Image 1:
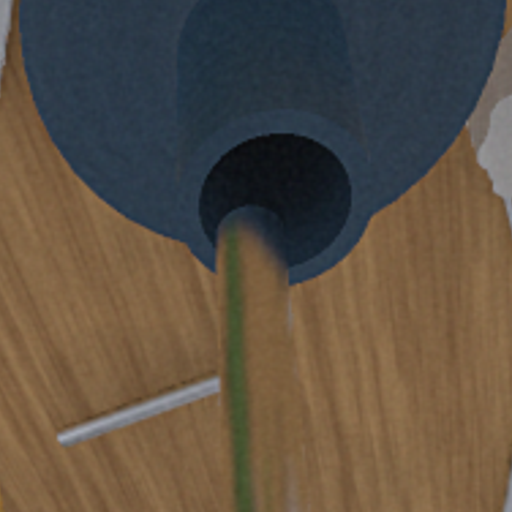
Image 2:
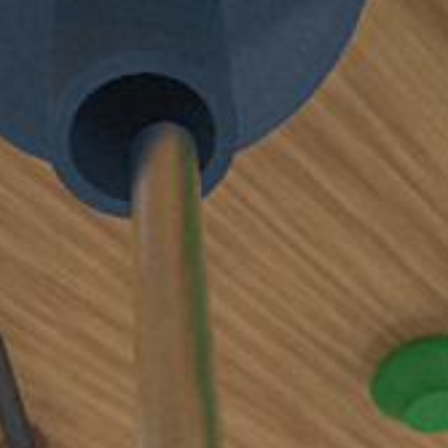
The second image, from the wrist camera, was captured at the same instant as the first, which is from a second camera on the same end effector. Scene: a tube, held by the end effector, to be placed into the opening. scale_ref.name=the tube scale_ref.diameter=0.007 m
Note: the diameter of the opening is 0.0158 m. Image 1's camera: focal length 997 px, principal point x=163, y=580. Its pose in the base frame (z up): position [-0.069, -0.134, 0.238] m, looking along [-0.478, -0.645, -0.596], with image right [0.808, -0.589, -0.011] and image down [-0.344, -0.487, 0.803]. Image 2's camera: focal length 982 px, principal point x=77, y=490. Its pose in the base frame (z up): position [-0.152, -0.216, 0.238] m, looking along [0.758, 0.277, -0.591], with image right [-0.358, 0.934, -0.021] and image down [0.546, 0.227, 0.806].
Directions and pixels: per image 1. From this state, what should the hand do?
It's lined up and straight, so slide it straight in.
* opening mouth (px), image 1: x=274, y=205
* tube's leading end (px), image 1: x=250, y=236
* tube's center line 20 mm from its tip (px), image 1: x=258, y=370
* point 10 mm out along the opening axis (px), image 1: x=280, y=265
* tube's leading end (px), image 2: x=163, y=152
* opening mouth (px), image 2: x=141, y=141
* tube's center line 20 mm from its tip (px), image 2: x=170, y=284
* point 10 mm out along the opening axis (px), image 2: x=143, y=200
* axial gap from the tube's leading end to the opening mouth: 4.6 mm
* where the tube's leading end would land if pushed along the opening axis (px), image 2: x=161, y=126
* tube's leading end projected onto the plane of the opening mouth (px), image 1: x=248, y=209
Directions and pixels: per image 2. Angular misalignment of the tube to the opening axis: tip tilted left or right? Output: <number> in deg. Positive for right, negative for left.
-0.3
